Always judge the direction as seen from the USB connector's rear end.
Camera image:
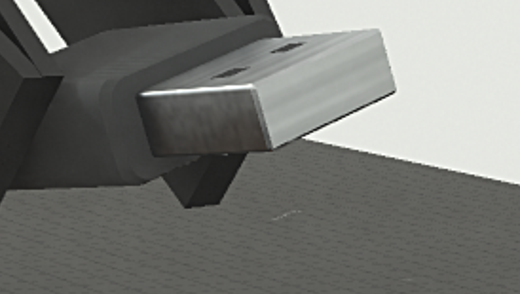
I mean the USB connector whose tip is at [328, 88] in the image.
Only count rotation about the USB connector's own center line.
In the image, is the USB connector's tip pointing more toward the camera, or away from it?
toward
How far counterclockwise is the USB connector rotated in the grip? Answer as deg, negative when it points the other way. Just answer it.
-16
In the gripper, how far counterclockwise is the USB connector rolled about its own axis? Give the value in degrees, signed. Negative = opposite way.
-16
